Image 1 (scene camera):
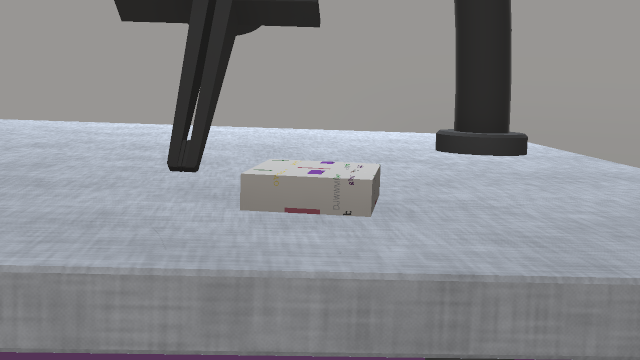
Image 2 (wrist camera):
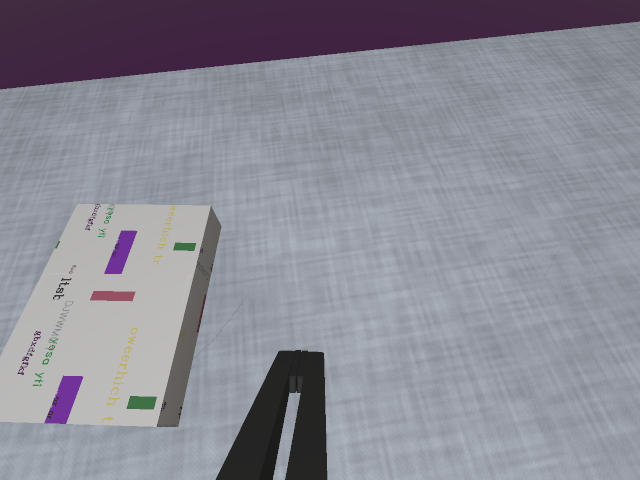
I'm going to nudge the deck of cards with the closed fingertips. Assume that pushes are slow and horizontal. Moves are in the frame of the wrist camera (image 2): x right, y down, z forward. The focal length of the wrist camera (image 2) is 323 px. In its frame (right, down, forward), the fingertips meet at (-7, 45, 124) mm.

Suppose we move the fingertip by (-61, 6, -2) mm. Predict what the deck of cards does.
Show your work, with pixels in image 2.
The push goes from (301, 357) to (139, 374).
In image 2, it goes mostly left.
The center of mass is at (122, 302). Projected to the push's height, it's at (118, 300).
The push's line passes below the center of mass.
Pushing left, below the center of mass, turns it clockwise.
Answer: It slides, and turns clockwise by about 20° (seen from above).

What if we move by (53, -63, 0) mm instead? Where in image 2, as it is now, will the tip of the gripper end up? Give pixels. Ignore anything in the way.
(439, 192)
